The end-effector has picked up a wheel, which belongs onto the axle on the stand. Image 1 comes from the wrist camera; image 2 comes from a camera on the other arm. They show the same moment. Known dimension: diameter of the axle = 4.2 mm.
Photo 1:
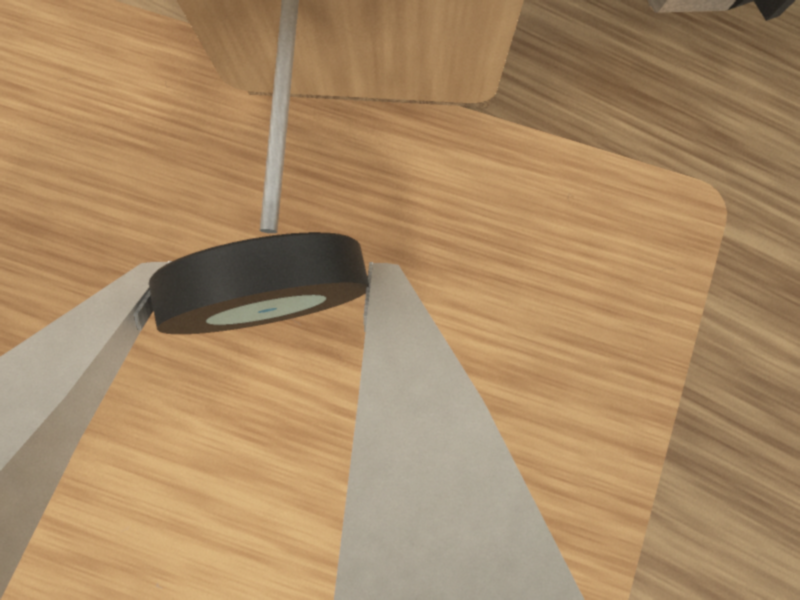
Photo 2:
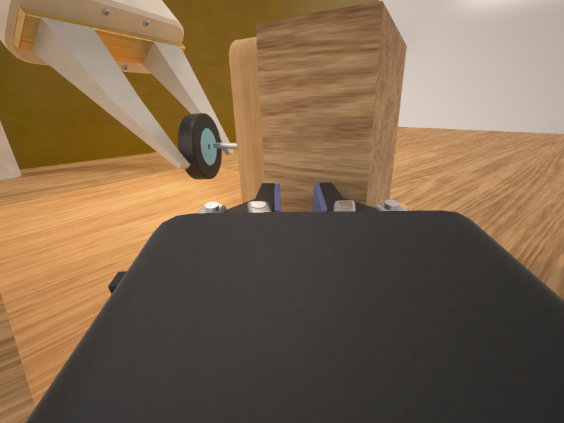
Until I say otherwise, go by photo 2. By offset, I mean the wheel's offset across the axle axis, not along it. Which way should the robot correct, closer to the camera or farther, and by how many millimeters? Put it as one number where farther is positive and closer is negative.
-2.5 mm
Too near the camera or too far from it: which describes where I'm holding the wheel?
Too far from it.
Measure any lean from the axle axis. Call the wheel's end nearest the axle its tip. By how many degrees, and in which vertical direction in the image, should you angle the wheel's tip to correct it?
5° down
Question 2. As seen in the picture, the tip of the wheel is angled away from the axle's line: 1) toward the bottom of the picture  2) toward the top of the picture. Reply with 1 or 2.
2
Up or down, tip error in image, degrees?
Up 5°
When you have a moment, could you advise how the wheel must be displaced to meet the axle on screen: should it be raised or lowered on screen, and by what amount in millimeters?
Raised, 1.4 mm
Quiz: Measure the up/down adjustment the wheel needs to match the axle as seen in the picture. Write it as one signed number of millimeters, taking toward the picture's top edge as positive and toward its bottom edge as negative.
+1.4 mm
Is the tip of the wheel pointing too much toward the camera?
No
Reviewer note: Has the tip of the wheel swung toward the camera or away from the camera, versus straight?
The tip has swung 16° away from the camera.
